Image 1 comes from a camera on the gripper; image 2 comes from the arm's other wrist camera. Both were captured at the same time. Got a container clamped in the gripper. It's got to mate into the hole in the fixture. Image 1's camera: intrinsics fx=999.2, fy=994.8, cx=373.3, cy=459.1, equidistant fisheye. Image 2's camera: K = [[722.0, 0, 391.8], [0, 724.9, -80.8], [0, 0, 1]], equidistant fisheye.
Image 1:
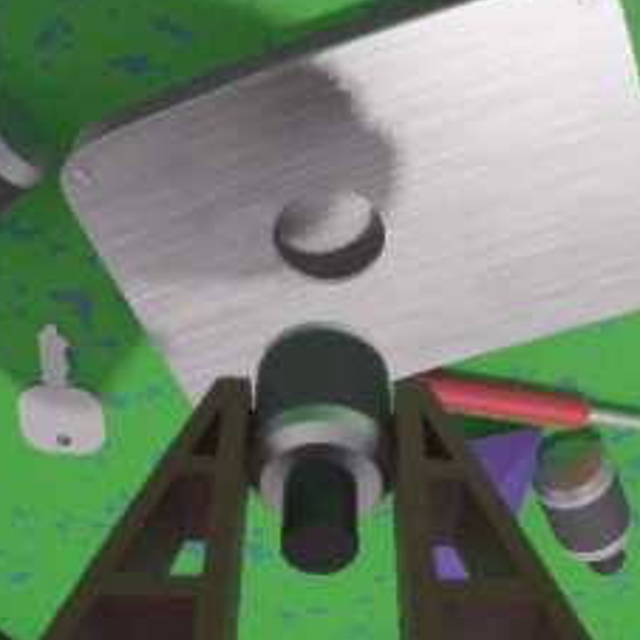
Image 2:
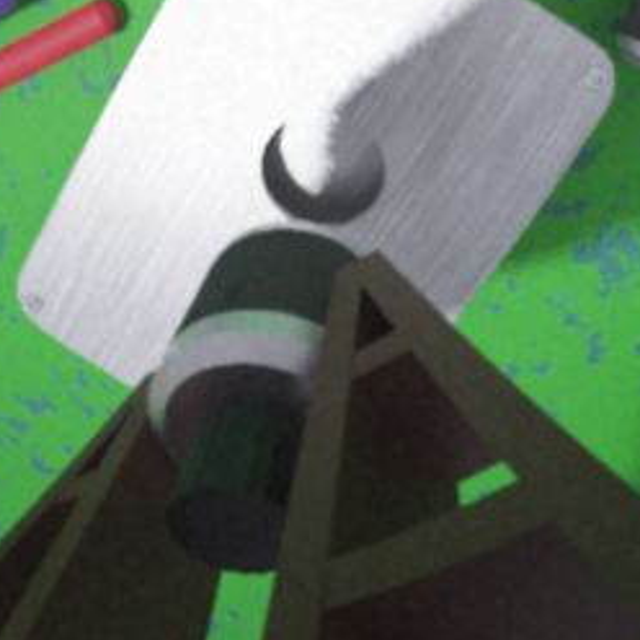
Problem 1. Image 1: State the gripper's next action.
Move the container 0.5 mm to the right and 0.8 mm away from the viewer. Then slide it straight in.
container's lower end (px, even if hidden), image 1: [323, 366]
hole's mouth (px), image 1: [328, 238]
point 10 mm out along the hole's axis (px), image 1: [328, 264]
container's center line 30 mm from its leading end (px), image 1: [320, 497]
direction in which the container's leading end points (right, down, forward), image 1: [-0.03, -0.68, 0.73]
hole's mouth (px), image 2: [321, 171]
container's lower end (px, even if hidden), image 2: [296, 292]
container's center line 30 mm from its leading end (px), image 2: [255, 454]
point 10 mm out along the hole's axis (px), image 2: [316, 192]
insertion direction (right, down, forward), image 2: [0.00, 0.00, 1.00]
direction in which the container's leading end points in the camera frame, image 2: [0.00, 0.00, 1.00]
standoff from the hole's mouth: 42.8 mm
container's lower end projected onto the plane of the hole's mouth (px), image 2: [327, 174]
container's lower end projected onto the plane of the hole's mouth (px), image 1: [326, 234]
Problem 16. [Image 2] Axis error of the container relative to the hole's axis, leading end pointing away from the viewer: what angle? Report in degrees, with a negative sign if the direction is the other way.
0
